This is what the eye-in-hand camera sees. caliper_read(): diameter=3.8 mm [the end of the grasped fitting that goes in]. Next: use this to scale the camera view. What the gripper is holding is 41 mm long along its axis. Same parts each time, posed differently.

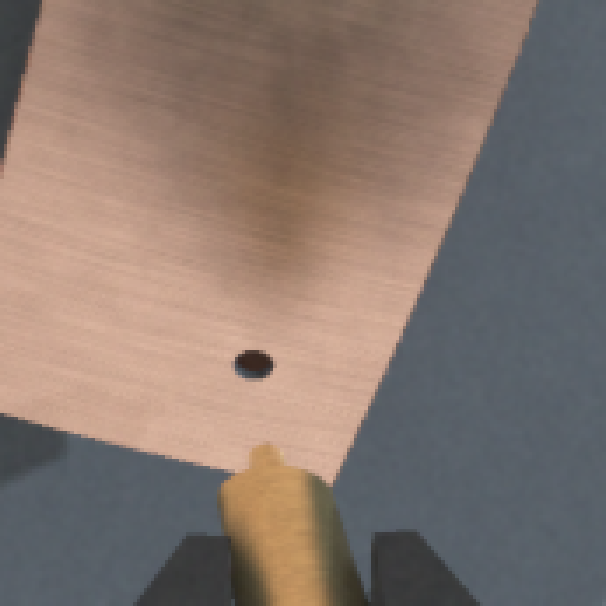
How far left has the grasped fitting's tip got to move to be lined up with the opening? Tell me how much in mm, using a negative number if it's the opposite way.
1.4

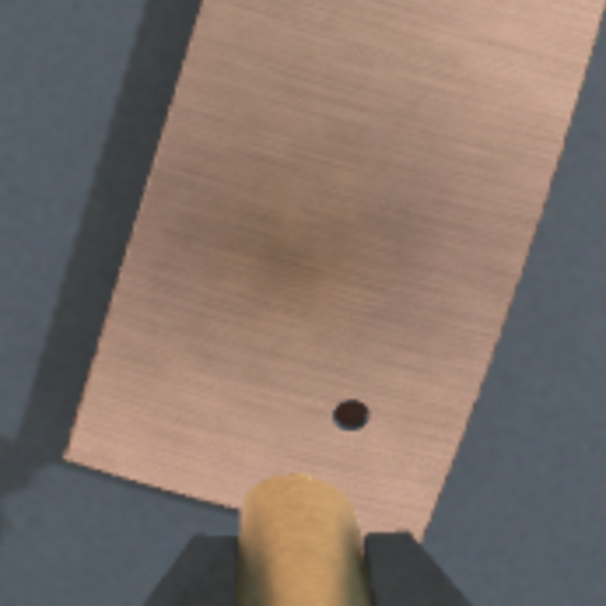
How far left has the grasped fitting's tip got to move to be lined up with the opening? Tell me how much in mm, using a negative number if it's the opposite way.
-6.8

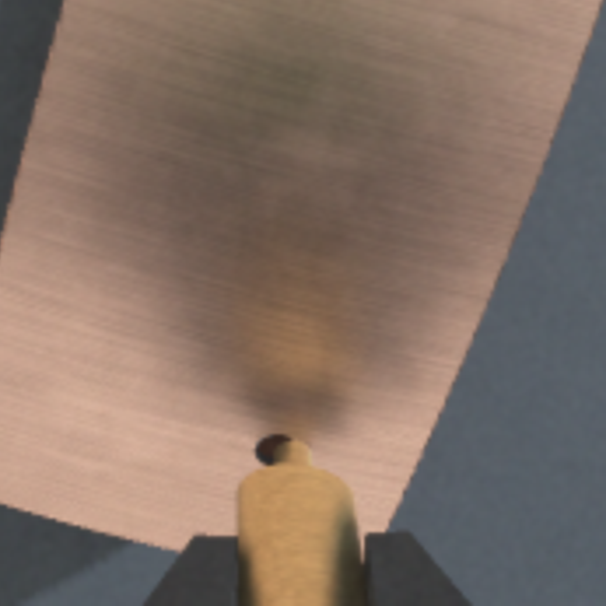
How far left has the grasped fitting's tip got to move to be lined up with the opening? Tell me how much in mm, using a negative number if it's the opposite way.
1.6

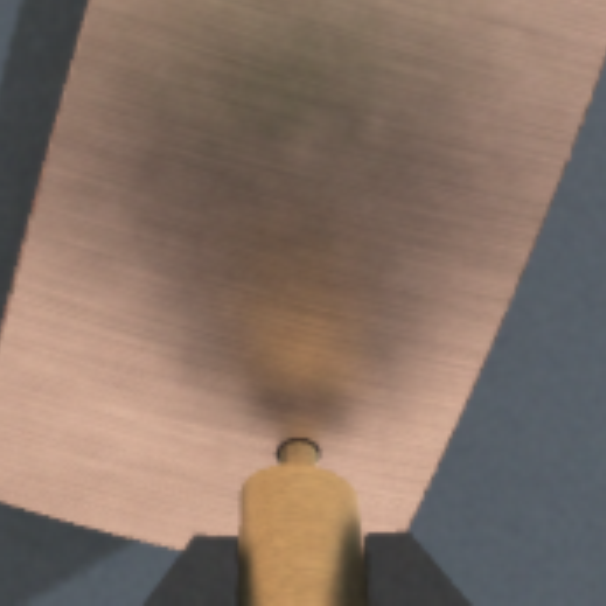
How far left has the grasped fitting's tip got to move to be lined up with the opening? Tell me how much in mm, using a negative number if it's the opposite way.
0.0

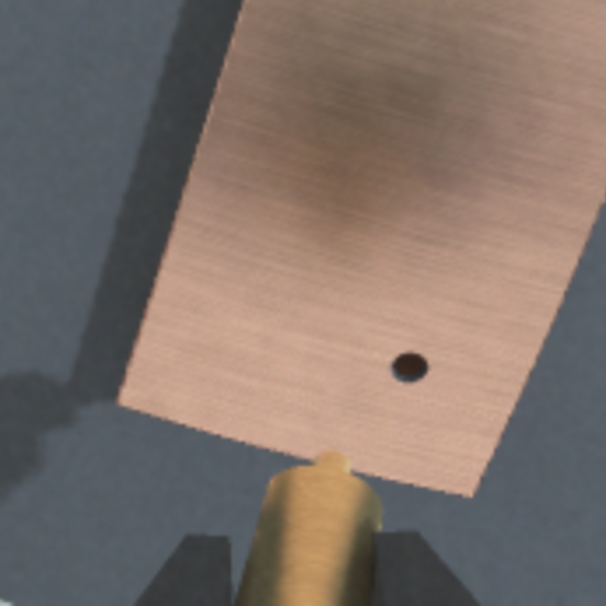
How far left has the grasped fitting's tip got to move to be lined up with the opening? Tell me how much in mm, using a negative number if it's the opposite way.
-8.9

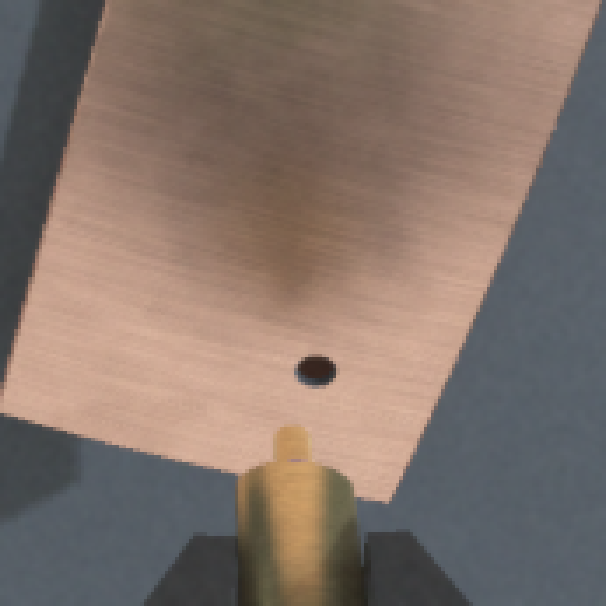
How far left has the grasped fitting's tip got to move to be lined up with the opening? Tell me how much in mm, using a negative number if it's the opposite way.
-2.9

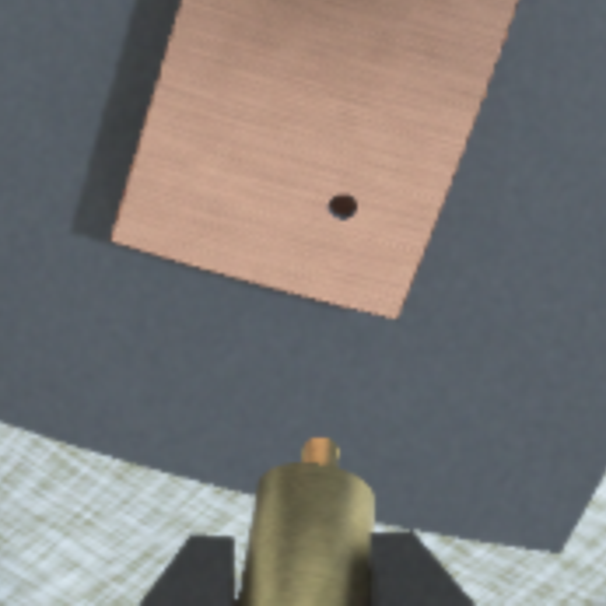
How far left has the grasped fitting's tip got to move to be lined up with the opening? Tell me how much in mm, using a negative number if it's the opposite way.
-2.9

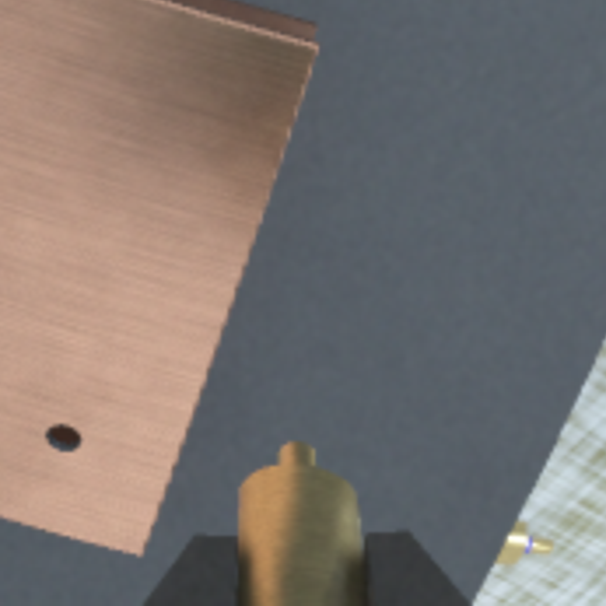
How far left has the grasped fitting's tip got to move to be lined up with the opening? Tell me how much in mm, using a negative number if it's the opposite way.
26.9
